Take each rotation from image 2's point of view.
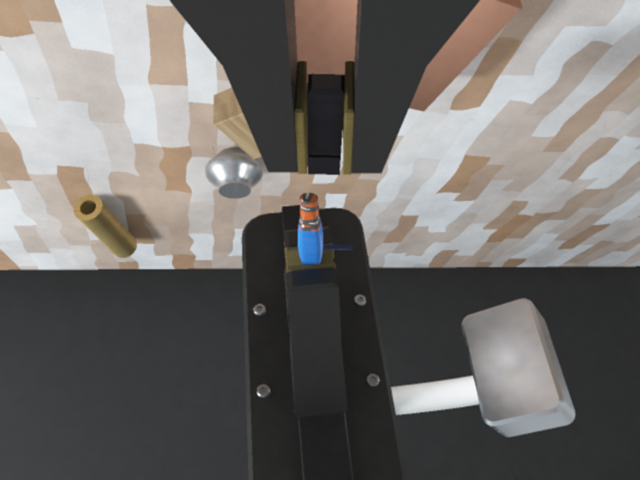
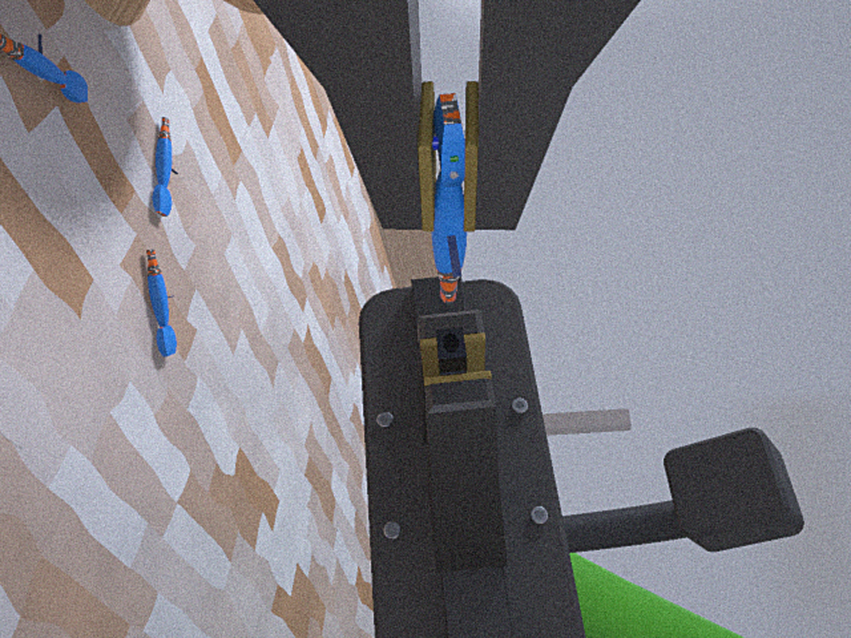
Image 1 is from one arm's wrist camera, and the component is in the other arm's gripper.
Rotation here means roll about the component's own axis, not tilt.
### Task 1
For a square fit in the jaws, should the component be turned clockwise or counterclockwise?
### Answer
clockwise
